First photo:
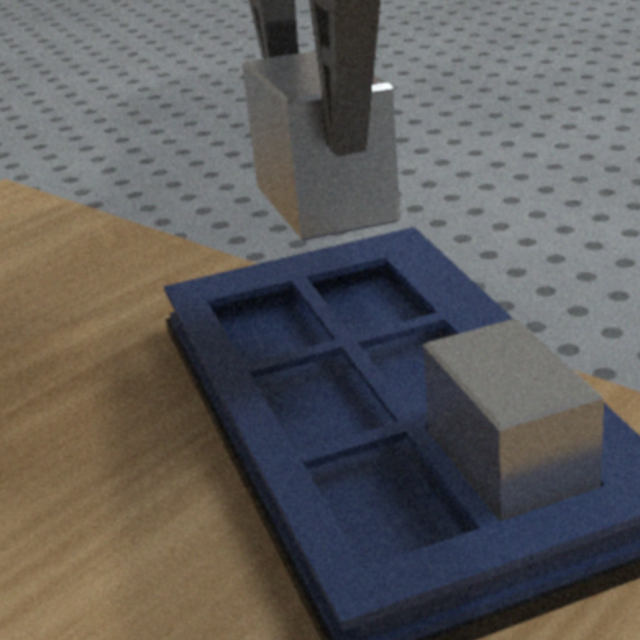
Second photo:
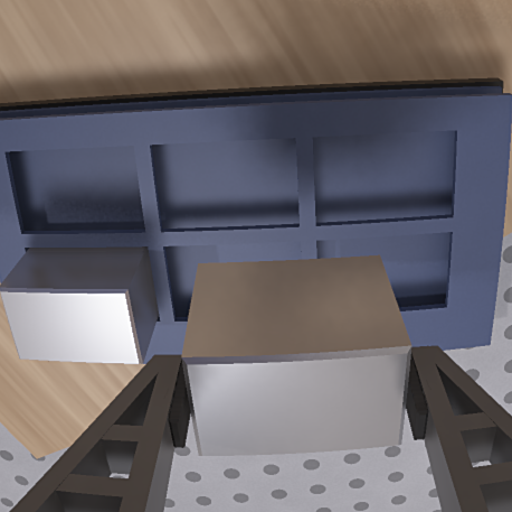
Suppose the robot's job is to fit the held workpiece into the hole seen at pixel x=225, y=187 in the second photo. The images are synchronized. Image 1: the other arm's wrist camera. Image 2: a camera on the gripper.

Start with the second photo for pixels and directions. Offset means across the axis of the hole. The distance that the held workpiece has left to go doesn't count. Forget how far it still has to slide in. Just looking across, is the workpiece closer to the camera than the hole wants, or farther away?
farther away
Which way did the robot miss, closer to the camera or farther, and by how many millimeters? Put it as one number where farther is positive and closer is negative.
+8.5 mm
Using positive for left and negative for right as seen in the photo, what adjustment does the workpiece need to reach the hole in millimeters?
+17.1 mm
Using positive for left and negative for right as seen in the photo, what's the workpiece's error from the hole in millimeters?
-17.1 mm
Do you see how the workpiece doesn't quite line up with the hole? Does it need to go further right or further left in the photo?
It needs to go further left.
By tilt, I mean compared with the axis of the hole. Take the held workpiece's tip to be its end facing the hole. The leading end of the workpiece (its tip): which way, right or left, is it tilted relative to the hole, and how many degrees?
Left, 2°
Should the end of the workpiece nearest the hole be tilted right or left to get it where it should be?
right
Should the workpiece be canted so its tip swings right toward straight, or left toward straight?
Right
